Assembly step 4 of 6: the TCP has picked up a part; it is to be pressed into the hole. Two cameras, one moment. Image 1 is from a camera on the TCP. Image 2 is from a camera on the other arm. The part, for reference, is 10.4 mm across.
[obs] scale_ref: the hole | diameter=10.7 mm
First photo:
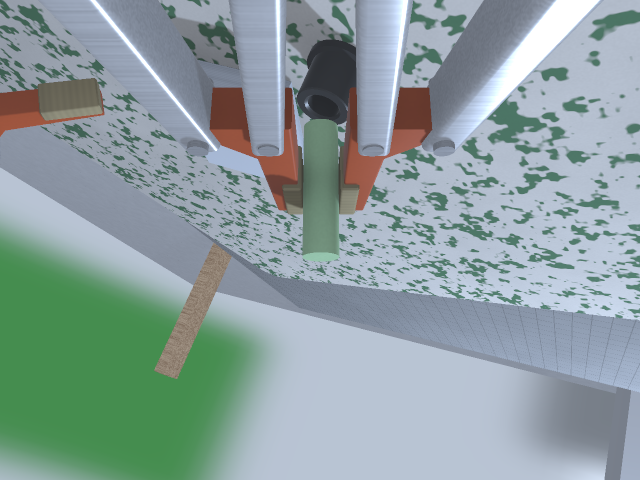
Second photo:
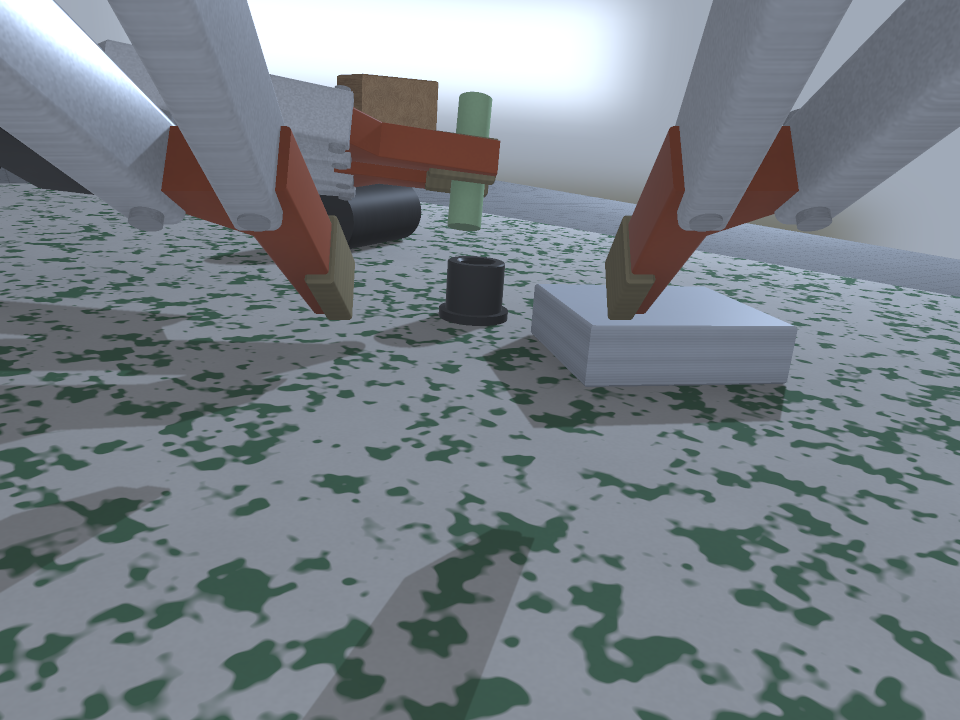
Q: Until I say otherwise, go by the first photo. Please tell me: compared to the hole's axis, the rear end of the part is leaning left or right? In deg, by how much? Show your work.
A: Tip at (320, 127)
30 mm back along its center line: (320, 220)
If it were straight, that would be at (285, 212)
The difference has a component of 36.1 px right
At about 3.49 px/mm, that's 36.1 / 3.49 = 10.3 mm
Its rear end leans asin(10.3 / 30) = 20° that way, so its tip points left
Final answer: 20° right
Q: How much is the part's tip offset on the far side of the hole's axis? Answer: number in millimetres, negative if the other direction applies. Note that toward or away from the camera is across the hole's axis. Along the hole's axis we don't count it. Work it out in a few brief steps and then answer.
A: The first photo: tip at (320, 127), hole at (322, 107)
The second photo: tip at (463, 227), hole at (476, 260)
Let g be the gap along the axis, d the offset away from the first photo's camera, and s the offset to the right in the first photo
s ≈ 2.0 mm
In the first photo it looks 5.5 mm out along the axis: 0.83 g + 0.56 d = 5.5
In the second photo it looks -4.6 mm across the axis (right is positive): 1.0 d + 0.1 s = -4.6
Solving: g = 9.9 mm, d = -4.8 mm
Final answer: -4.8
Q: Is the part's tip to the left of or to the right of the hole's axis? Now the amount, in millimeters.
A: 2.0 mm right
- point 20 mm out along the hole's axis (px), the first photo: (300, 159)
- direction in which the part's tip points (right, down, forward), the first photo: [0.00, -0.96, 0.28]
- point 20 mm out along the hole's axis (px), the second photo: (480, 195)
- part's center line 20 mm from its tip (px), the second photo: (469, 163)
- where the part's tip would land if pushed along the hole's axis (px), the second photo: (462, 258)
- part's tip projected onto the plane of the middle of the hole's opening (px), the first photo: (331, 102)
